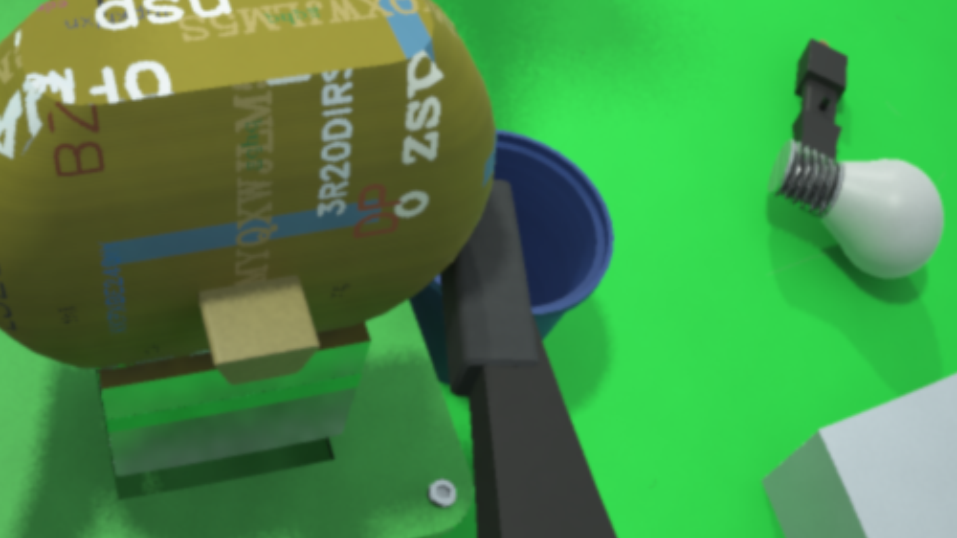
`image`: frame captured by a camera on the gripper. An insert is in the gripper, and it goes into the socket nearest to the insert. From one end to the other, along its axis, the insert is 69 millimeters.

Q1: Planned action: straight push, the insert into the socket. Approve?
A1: Yes. It's lined up and straight, so push it straight in.
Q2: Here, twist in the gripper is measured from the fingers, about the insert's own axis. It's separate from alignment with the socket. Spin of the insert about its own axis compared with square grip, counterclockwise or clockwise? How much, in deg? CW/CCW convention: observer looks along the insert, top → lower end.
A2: Counterclockwise, 15°
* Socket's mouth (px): (212, 412)
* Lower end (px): (213, 391)
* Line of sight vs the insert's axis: 27°
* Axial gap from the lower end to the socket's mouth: 7.1 mm
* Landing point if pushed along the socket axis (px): (212, 412)
